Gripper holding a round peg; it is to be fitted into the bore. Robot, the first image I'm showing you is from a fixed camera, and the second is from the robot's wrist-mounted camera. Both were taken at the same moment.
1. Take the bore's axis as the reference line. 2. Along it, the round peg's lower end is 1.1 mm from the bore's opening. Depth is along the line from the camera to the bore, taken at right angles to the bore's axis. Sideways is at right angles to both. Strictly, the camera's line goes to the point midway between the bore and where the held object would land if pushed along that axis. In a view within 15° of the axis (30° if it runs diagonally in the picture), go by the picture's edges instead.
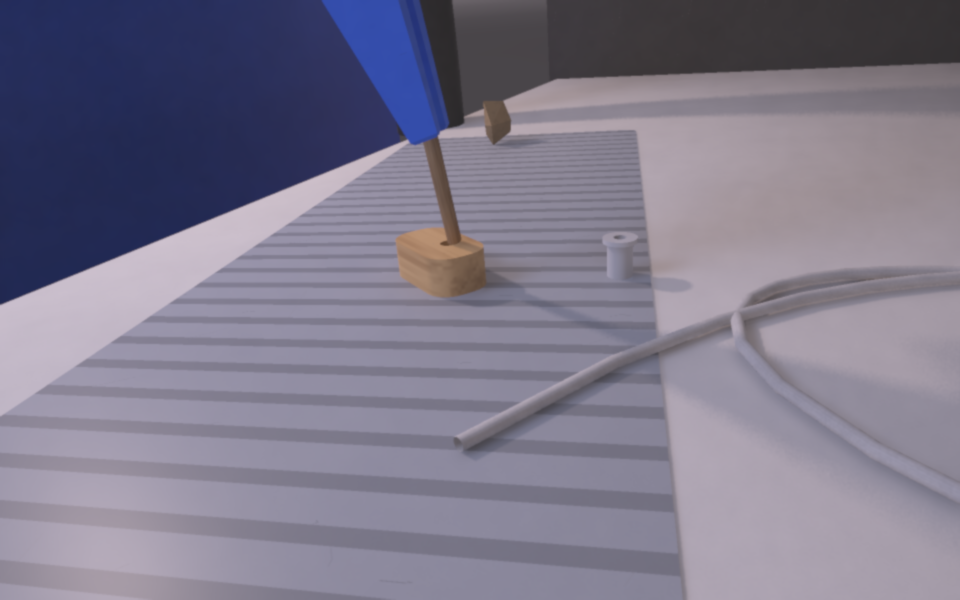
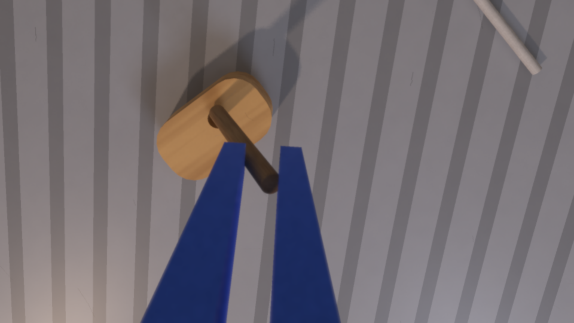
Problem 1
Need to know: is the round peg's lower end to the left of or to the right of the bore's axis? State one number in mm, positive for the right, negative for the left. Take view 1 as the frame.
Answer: 2.7
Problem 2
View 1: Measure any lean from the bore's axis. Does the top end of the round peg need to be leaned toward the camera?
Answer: No
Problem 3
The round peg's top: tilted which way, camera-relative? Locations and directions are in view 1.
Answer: Toward the camera.
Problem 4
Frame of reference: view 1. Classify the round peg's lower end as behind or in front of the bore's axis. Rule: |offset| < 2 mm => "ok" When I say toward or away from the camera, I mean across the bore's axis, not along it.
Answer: ok
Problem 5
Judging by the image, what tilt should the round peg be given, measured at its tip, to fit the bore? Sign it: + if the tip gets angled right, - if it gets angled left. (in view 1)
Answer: -7°
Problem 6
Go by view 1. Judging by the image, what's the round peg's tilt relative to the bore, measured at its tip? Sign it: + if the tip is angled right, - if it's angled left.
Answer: 7°
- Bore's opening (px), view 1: (448, 243)
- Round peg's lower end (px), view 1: (454, 240)
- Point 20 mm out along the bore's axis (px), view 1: (444, 198)
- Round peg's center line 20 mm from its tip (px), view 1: (445, 202)
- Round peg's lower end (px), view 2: (217, 112)
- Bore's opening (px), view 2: (217, 118)
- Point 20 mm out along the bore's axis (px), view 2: (210, 132)
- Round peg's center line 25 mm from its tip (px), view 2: (233, 133)
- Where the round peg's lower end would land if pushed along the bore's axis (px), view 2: (217, 111)
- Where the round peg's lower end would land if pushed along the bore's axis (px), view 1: (454, 242)
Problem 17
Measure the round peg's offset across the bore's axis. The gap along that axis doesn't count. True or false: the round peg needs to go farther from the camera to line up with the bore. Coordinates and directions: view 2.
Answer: True
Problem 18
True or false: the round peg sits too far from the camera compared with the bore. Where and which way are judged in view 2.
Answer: False
